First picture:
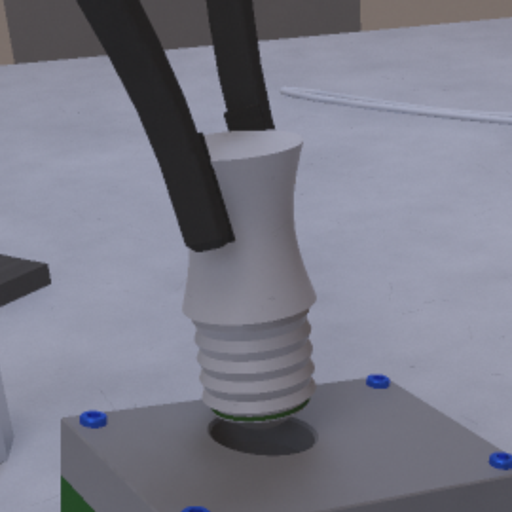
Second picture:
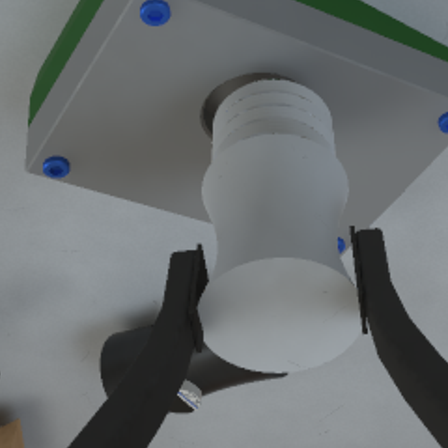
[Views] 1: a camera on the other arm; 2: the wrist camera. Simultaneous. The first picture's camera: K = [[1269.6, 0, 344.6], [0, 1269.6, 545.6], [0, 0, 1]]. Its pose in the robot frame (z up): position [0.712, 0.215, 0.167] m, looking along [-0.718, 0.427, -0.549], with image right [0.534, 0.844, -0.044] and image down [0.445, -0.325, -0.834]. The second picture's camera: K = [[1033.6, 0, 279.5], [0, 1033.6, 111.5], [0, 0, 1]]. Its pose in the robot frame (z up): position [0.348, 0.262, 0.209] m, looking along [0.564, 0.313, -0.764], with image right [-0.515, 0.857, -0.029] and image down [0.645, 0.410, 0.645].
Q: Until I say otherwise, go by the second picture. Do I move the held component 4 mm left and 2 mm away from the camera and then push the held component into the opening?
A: No. Swing the held component's back end 4 degrees right and 9 degrees away from the camera, pivoting on its tip. Then make that move, and push it straight in.
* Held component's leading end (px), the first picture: (262, 421)
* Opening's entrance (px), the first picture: (263, 432)
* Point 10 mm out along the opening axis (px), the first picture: (266, 391)
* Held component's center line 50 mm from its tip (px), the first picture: (238, 203)
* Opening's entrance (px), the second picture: (256, 113)
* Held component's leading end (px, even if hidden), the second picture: (271, 108)
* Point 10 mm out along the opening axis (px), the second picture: (260, 146)
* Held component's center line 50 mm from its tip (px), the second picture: (278, 269)
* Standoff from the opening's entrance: 1 mm
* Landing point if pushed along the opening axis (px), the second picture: (271, 105)
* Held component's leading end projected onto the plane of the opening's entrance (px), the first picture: (262, 425)
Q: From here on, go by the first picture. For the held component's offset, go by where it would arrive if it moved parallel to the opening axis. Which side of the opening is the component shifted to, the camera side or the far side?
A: The far side, 4 mm.
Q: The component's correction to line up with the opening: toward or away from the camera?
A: Toward
